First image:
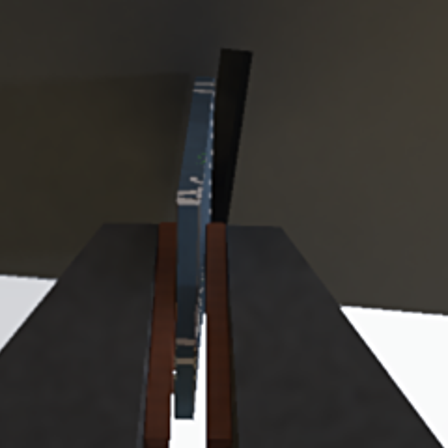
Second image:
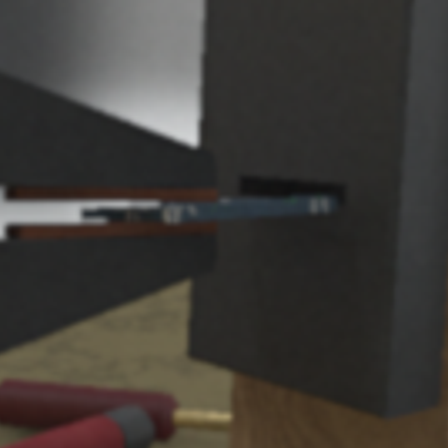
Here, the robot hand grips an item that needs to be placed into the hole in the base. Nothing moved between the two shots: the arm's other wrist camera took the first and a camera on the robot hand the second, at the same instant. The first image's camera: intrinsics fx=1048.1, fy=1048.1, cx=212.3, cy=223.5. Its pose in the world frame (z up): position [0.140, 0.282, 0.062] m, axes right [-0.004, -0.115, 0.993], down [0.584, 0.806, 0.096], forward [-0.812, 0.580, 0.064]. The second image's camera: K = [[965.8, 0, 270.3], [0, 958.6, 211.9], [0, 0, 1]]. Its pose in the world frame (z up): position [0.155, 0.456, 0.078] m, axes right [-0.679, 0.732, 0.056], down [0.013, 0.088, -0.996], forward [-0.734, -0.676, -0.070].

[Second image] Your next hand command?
Swing the item's tail end 2.5 deg toward the top of the picture and 4.6 deg toward the viewer, pivoting on its leading end. Turn it 5.0 deg clockwise, as seen from its tail end. Move the item 2.4 mm toward the top of the picture and 1.9 mm away from the viewer. Then guide it straight in.
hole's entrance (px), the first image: (223, 148)
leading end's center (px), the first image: (202, 171)
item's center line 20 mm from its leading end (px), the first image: (193, 254)
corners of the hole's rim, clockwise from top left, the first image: (220, 47), (253, 51), (225, 238), (196, 235)
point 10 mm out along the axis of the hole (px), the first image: (224, 190)
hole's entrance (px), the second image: (289, 190)
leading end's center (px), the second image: (287, 204)
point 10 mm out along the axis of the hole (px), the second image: (246, 189)
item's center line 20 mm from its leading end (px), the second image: (187, 210)
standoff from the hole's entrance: 2.5 mm
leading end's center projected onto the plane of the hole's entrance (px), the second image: (297, 204)
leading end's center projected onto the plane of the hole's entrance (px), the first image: (202, 161)
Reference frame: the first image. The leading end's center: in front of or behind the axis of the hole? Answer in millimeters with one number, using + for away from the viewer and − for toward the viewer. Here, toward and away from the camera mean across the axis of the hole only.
1.8
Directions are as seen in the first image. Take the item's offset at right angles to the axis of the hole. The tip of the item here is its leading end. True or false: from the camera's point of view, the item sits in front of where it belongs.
False
